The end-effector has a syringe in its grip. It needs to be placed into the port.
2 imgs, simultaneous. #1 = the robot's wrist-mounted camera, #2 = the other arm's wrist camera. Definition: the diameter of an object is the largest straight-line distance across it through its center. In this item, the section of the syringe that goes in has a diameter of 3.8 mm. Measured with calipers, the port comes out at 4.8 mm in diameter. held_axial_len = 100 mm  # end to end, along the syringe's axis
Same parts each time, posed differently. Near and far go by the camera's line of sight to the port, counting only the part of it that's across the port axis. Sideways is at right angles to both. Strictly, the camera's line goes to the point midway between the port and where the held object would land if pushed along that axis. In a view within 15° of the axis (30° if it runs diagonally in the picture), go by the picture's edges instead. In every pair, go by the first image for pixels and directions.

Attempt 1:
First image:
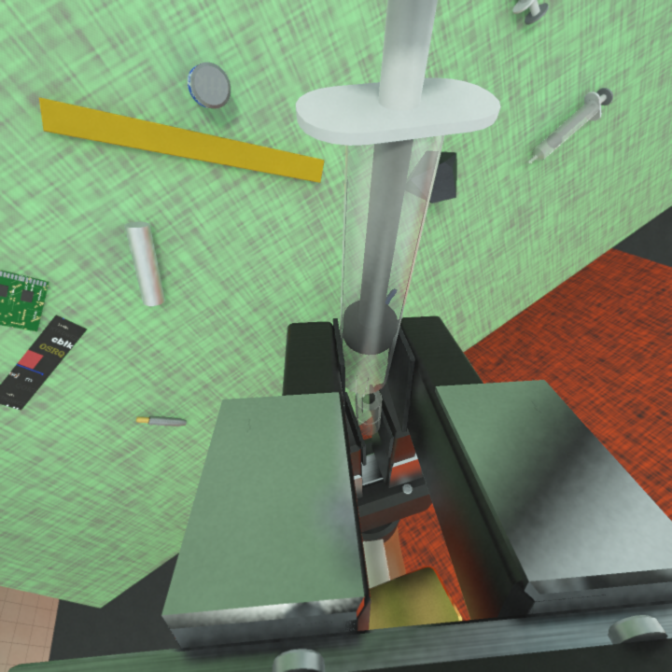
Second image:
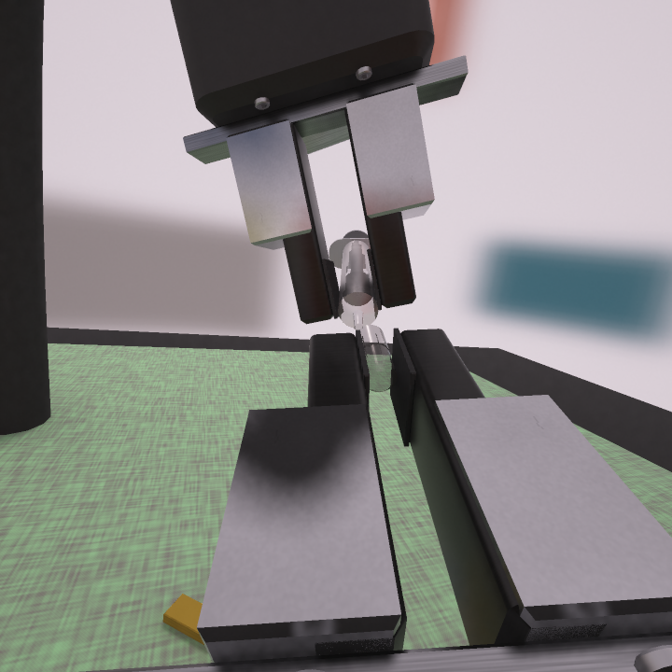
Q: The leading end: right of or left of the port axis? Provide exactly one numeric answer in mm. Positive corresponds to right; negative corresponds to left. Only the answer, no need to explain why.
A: -2.7
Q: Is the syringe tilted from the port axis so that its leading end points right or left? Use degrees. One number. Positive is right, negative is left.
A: -4
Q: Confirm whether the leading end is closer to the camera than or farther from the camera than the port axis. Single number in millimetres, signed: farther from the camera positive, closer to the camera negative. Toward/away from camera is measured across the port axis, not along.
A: -1.5
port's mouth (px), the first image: (368, 397)
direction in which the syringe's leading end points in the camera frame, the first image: [-0.01, 0.62, 0.79]

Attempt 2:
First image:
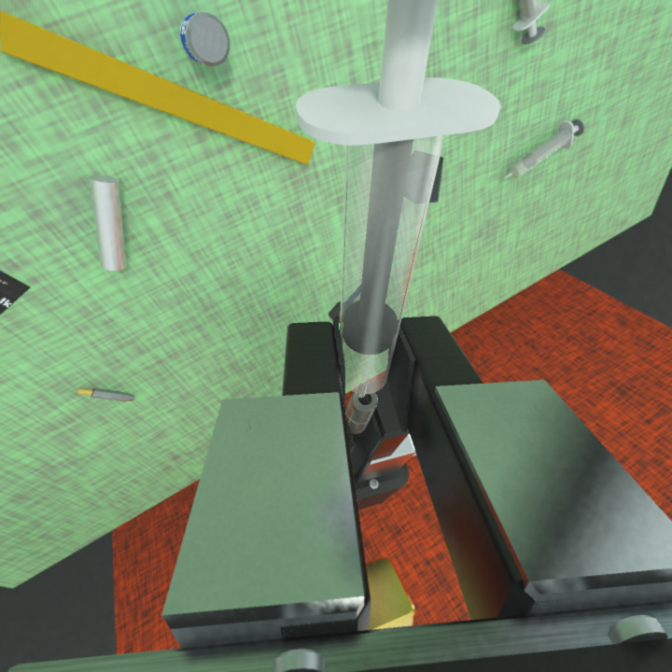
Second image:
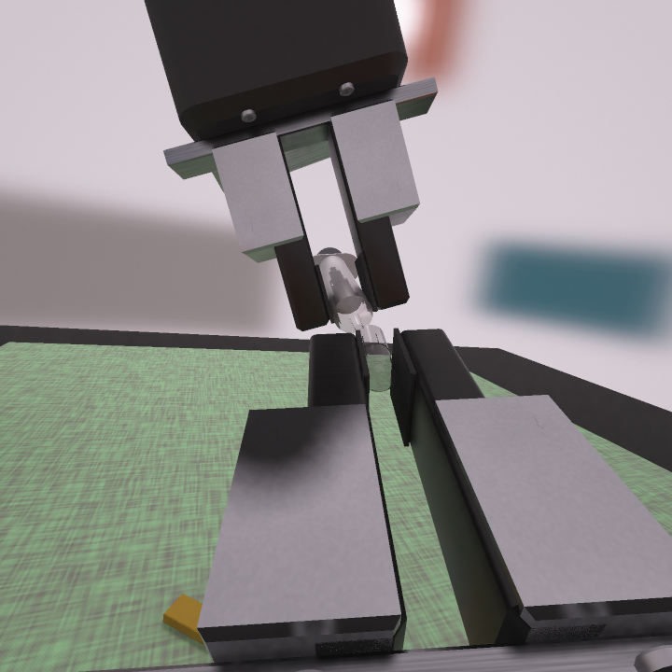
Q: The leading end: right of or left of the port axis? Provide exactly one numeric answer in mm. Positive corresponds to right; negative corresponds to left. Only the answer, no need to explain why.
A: -2.1
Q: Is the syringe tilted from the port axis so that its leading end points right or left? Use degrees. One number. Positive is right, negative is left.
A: 7
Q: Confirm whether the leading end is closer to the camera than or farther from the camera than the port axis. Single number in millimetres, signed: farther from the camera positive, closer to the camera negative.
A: -1.9
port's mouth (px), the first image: (365, 398)
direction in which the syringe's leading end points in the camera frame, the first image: [-0.01, 0.62, 0.79]

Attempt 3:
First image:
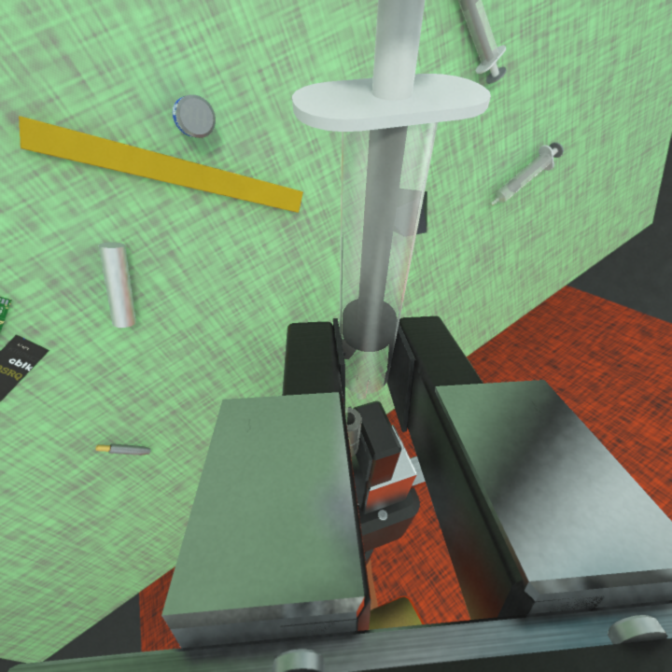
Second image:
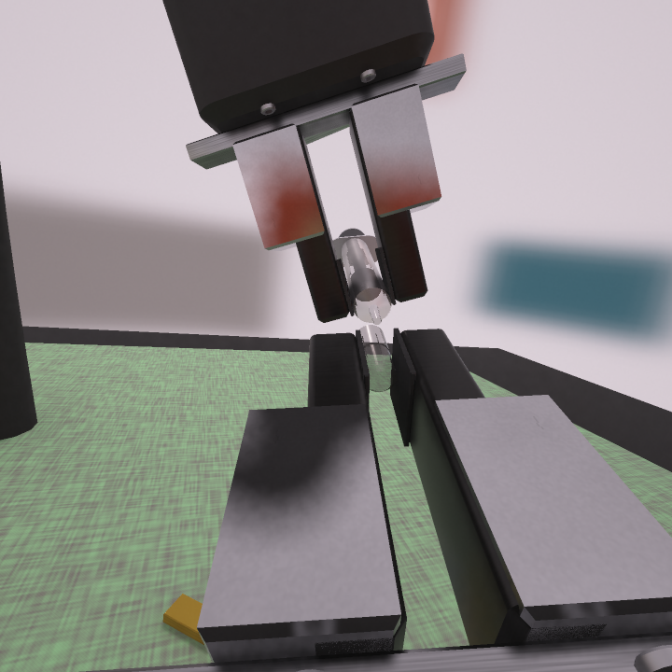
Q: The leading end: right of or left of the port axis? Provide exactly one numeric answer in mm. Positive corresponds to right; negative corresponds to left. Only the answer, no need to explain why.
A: 3.6
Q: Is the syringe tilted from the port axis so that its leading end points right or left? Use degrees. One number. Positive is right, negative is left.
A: 0
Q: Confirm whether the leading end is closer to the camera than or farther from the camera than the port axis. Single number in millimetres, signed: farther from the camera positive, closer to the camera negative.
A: 2.4
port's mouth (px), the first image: (348, 418)
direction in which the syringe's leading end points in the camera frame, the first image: [0.00, 0.65, 0.76]

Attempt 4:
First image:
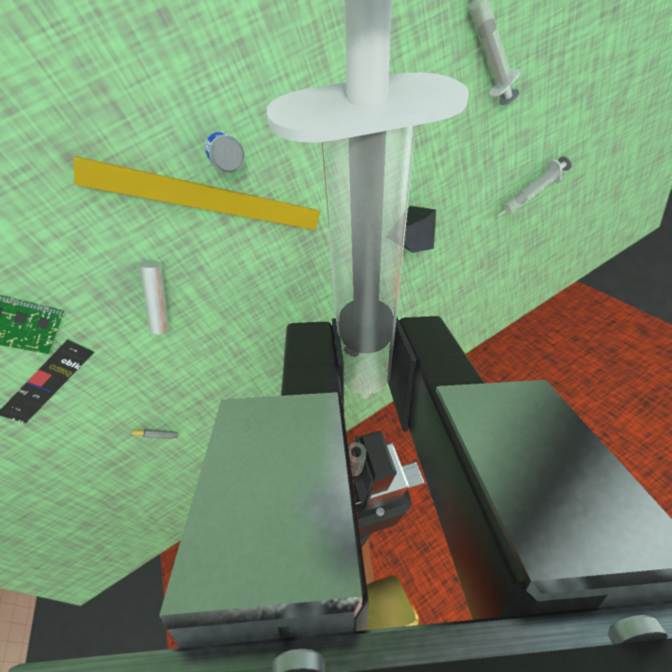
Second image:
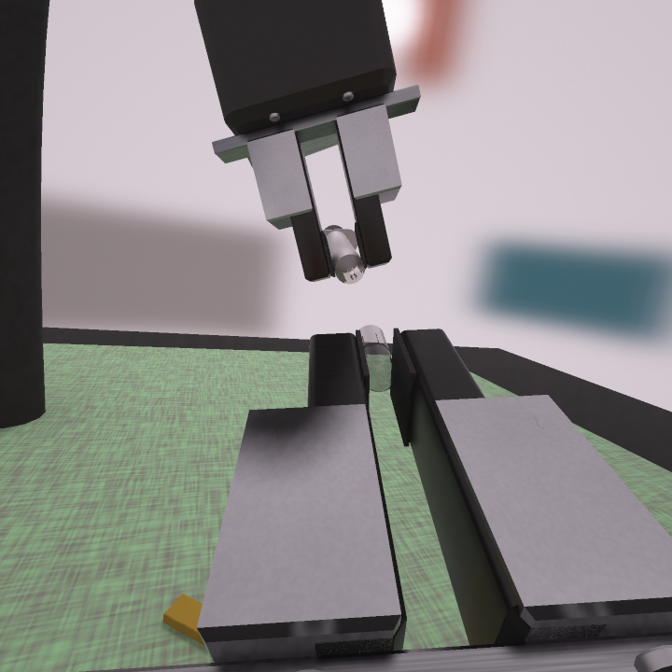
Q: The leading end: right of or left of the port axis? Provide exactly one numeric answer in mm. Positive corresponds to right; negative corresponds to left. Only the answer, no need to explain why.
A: -0.4
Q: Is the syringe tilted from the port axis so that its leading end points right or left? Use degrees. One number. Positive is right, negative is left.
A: 5
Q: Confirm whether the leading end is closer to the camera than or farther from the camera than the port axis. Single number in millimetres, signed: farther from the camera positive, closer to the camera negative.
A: 0.2
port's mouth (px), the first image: (356, 451)
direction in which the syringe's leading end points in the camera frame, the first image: [0.06, 0.63, 0.77]

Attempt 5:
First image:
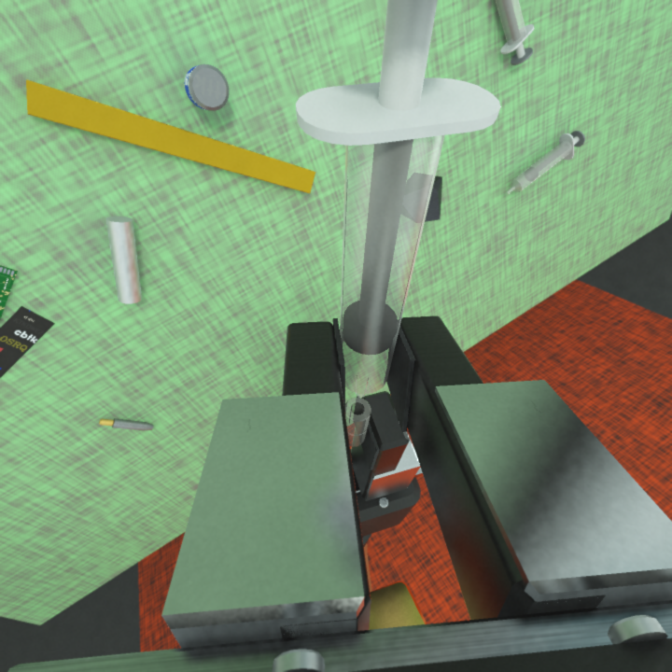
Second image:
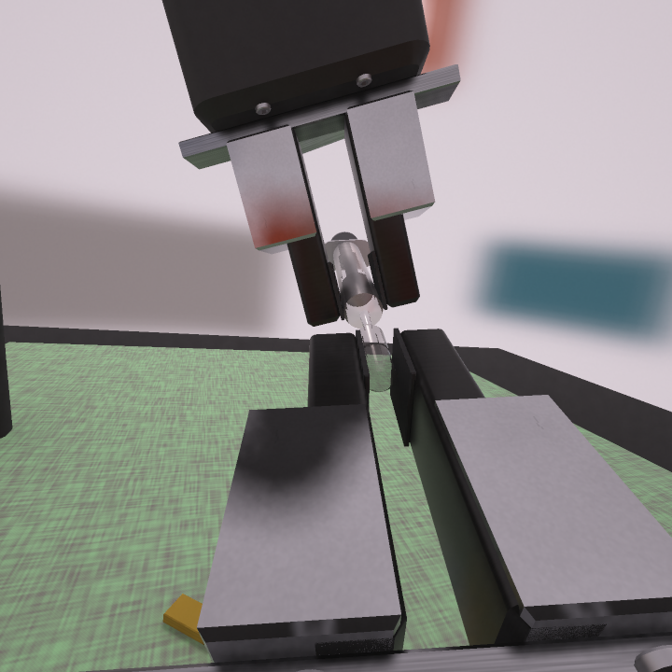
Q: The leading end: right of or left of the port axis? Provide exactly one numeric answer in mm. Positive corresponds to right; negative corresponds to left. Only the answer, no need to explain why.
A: 0.0
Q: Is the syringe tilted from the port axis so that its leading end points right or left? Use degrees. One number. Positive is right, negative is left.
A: 1
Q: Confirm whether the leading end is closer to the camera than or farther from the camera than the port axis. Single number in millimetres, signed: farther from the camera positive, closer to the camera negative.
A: 1.3
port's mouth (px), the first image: (357, 408)
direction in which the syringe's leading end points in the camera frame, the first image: [-0.01, 0.62, 0.79]
